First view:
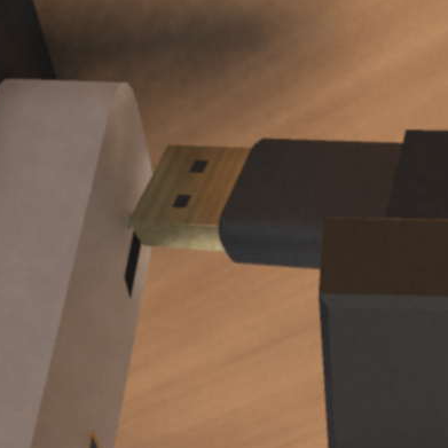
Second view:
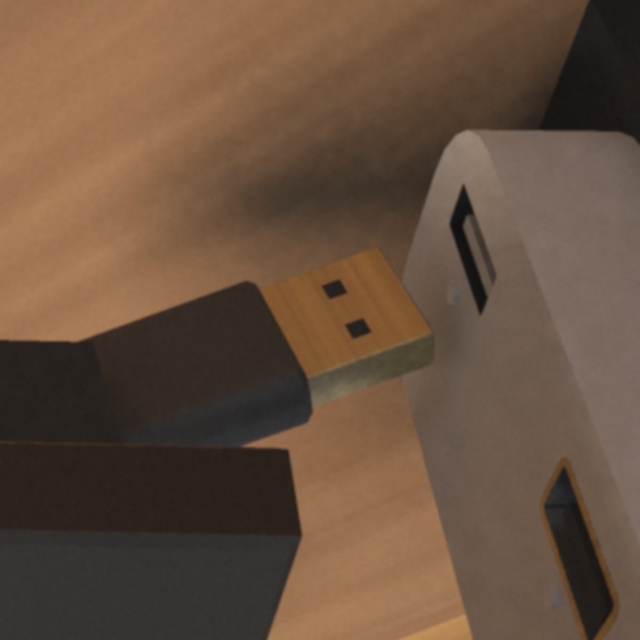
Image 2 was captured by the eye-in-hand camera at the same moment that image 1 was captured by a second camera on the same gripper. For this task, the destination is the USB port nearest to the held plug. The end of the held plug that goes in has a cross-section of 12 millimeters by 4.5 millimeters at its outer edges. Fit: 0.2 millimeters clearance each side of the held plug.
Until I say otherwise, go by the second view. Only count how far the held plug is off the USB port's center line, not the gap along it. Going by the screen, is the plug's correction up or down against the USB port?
The correction is up on the screen.
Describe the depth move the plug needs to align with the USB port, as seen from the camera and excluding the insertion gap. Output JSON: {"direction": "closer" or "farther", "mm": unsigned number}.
{"direction": "closer", "mm": 6.7}
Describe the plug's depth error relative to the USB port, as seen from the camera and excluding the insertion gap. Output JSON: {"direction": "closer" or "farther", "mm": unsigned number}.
{"direction": "farther", "mm": 6.7}
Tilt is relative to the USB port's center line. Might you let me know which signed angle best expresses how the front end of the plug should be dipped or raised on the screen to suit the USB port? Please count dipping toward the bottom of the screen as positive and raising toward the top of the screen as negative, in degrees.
+21°
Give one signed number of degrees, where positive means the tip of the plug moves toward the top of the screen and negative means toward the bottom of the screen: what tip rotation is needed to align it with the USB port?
-21
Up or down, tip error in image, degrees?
Up 21°
